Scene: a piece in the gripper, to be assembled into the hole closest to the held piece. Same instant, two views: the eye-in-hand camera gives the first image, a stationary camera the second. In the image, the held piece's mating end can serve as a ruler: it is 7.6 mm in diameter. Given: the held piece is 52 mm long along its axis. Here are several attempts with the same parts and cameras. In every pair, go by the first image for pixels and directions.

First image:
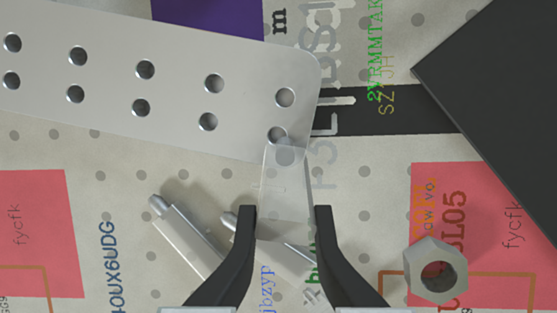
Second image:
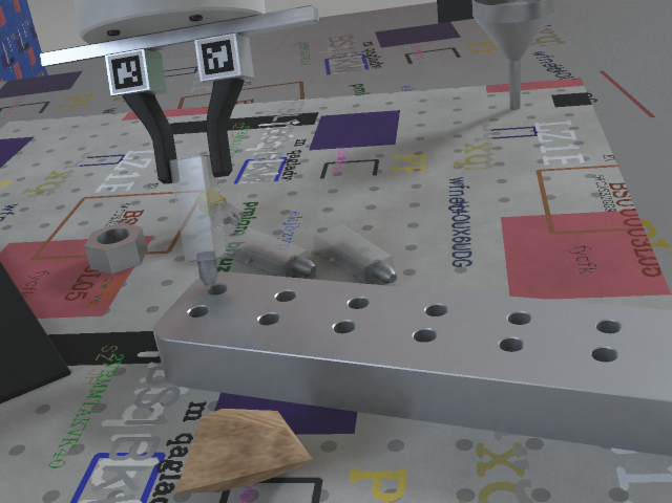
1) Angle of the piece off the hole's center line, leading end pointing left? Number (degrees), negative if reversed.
+5
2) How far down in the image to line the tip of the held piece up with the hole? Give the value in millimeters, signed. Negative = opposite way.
-1.7
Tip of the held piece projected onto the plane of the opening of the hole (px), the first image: [285, 140]
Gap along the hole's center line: 1.3 mm

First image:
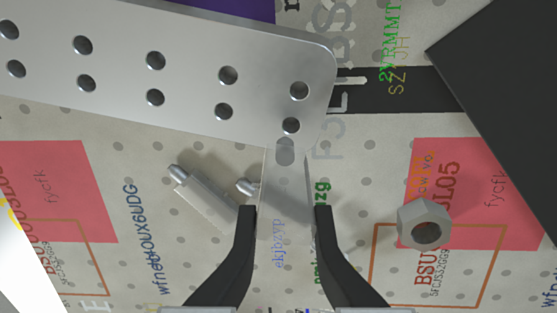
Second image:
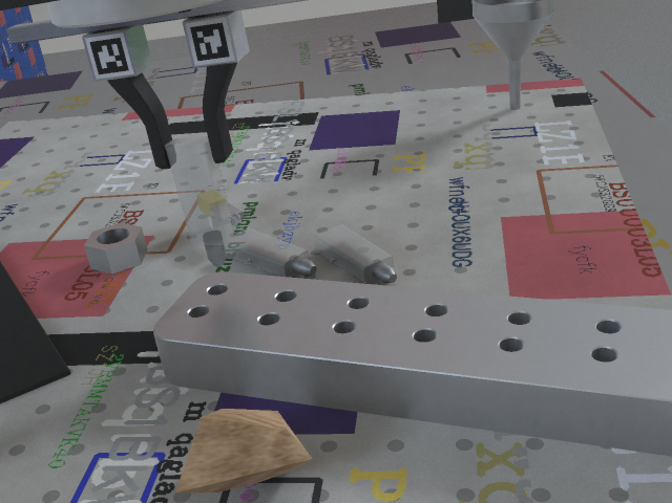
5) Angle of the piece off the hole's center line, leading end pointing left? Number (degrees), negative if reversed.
+4
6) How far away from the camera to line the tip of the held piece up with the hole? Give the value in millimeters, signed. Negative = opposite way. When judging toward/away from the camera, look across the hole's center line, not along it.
-2.3
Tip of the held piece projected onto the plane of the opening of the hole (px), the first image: [286, 129]
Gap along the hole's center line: 10.6 mm
